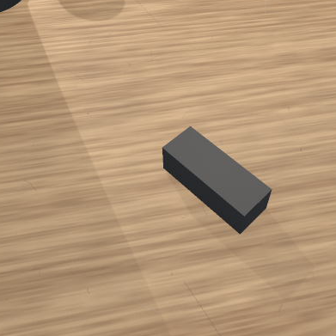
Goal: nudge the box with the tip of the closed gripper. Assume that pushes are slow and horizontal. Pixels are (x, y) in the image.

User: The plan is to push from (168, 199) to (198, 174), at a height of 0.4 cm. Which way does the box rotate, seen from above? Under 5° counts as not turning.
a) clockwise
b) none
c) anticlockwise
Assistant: a
